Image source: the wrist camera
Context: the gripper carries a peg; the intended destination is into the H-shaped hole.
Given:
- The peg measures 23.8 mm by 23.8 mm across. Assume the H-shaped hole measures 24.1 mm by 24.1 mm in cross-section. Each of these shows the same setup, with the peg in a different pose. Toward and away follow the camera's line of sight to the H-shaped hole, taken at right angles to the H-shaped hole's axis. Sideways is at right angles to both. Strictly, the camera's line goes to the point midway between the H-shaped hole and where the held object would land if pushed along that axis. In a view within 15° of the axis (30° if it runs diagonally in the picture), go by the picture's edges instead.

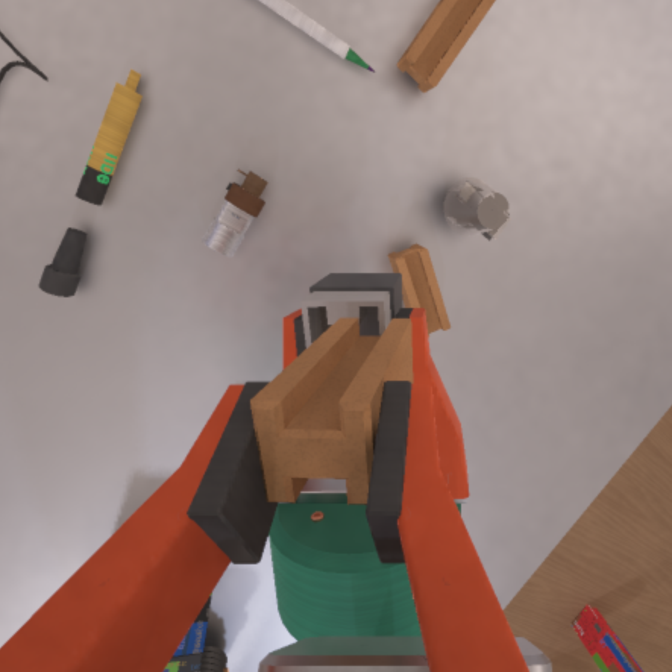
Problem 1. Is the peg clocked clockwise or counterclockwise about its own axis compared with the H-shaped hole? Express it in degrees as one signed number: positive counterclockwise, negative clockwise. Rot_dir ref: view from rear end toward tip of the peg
0
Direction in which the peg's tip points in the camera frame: [0.05, -0.31, 0.95]

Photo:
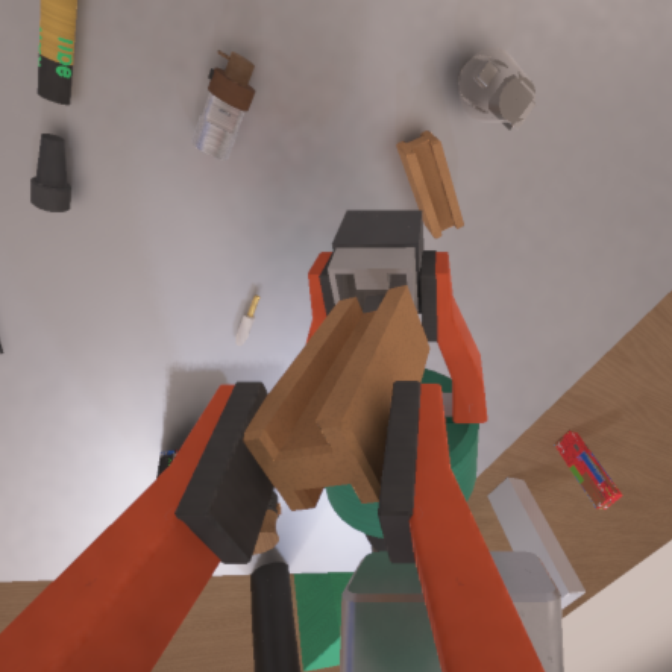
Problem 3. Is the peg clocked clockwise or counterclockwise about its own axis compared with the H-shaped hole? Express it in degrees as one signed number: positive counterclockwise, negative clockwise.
17
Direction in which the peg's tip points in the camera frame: [0.11, -0.51, 0.85]

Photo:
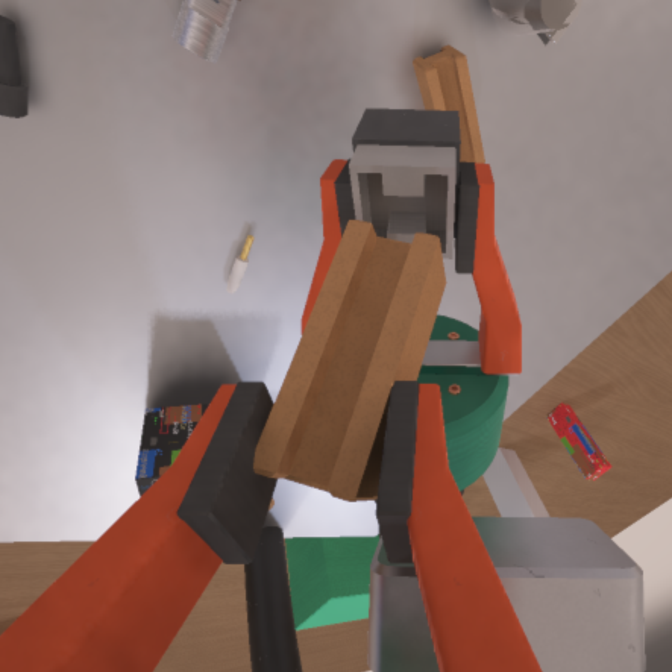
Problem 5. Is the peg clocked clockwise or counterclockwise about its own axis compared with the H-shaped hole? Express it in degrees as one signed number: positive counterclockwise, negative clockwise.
2
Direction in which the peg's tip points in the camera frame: [0.27, -0.91, 0.31]

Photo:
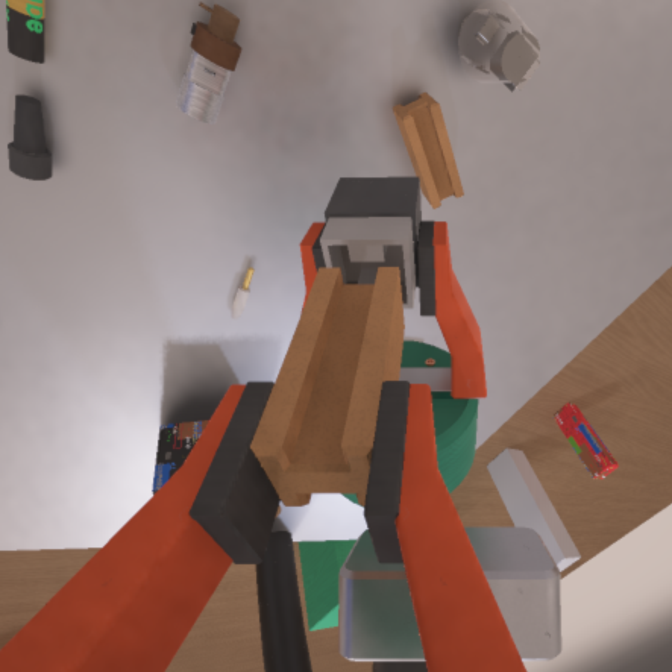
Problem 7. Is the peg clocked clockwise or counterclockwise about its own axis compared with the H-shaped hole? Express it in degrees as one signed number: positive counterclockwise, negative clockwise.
0
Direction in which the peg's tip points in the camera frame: [0.00, -0.69, 0.73]

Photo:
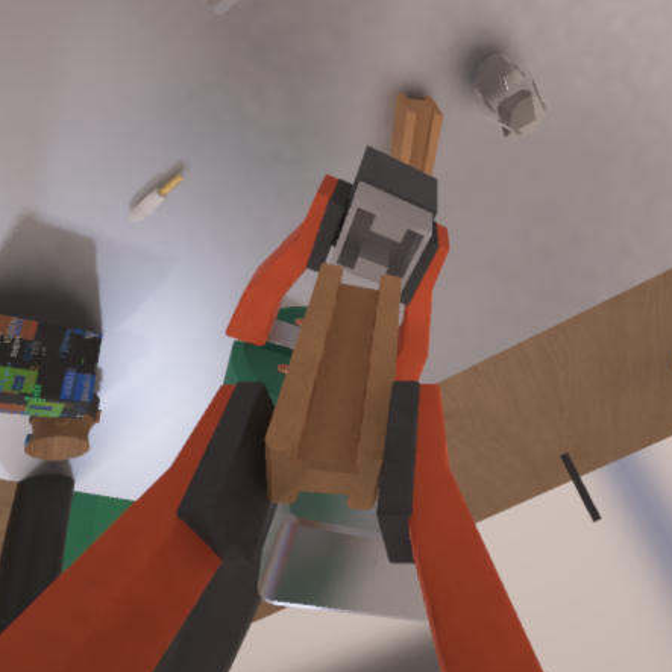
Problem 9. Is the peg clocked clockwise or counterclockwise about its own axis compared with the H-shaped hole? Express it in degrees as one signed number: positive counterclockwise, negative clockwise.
12
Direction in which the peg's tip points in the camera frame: [-0.04, -0.67, 0.74]

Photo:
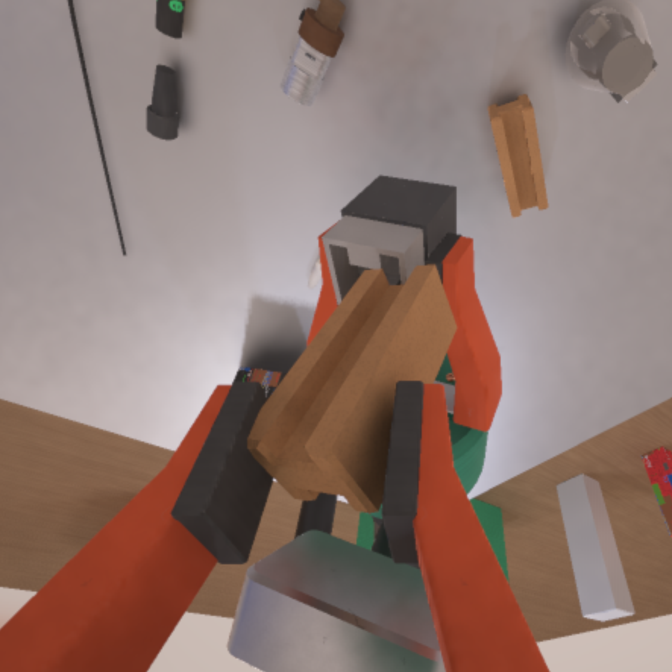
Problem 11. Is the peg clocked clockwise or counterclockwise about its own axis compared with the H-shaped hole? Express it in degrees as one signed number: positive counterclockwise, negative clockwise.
16
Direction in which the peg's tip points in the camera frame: [0.30, -0.68, 0.67]

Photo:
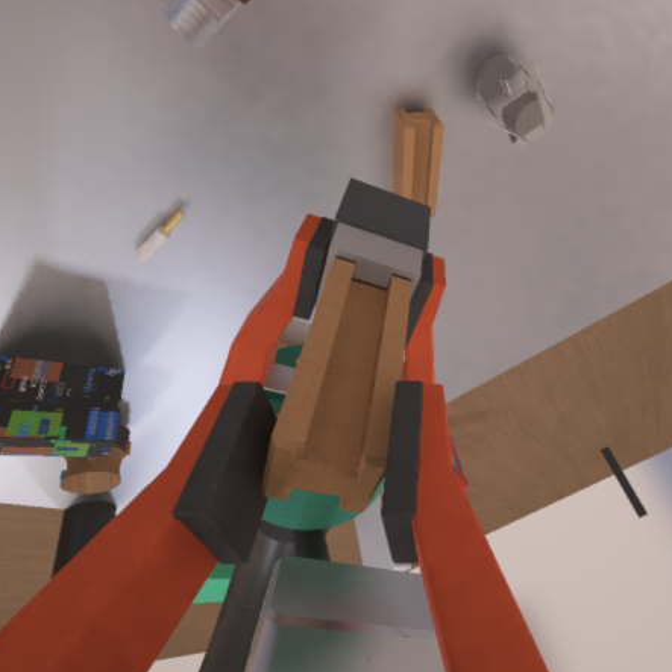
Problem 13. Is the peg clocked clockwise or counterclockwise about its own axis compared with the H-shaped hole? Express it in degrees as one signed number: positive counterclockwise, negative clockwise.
0
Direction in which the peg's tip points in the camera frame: [0.00, -0.68, 0.73]

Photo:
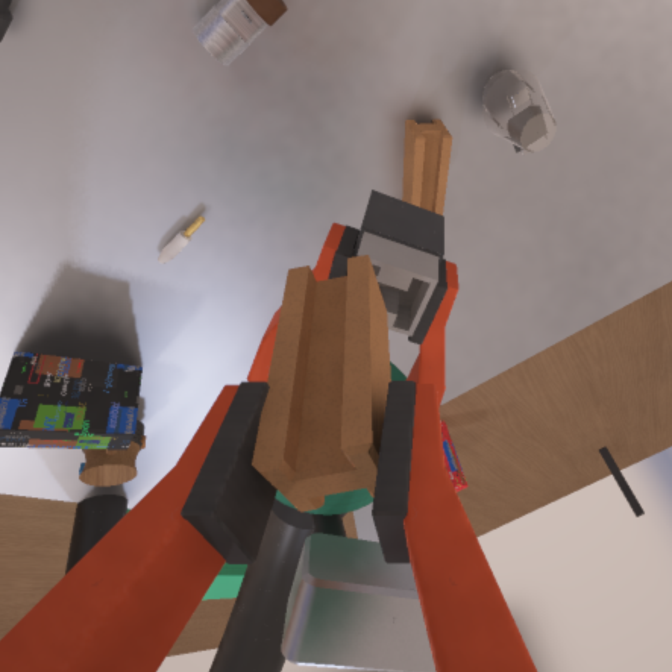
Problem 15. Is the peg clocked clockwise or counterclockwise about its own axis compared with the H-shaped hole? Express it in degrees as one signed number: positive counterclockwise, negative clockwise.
29
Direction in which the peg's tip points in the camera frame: [-0.13, -0.73, 0.67]
